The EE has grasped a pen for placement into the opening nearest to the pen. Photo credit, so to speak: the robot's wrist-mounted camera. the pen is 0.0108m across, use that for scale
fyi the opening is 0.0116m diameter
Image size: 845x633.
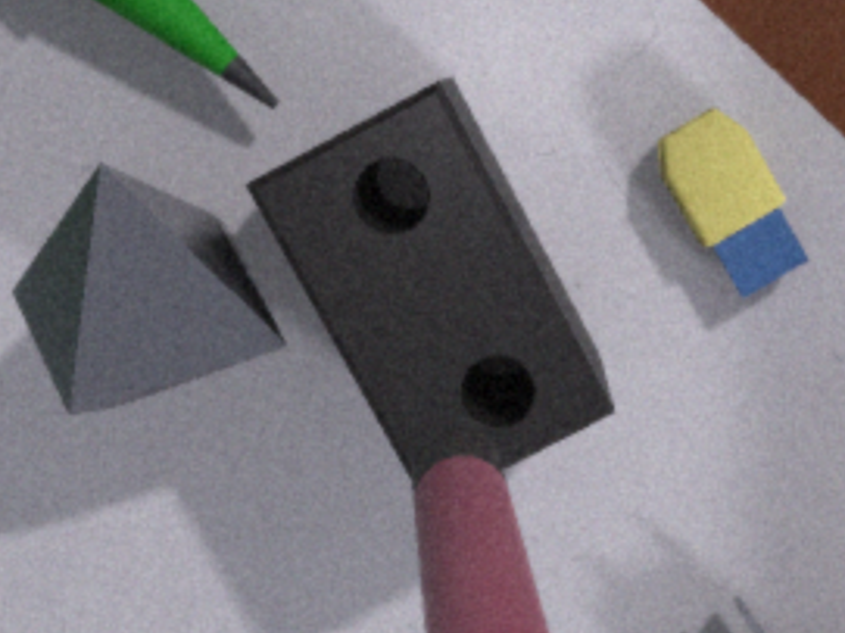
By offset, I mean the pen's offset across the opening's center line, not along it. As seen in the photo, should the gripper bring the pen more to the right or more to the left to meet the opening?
It should bring it more to the right.
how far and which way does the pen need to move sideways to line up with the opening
4.1 mm right
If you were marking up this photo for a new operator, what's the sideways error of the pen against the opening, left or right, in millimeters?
Left, 4.1 mm
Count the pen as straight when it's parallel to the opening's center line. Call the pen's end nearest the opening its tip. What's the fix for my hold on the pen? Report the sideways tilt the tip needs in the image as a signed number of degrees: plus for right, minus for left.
5°
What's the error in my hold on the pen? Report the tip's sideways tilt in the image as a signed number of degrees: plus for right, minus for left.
-5°
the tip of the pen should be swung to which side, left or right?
right
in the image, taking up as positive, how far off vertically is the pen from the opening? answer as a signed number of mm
+3.7 mm
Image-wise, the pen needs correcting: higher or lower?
Lower
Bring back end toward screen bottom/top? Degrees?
Toward screen top, 2°
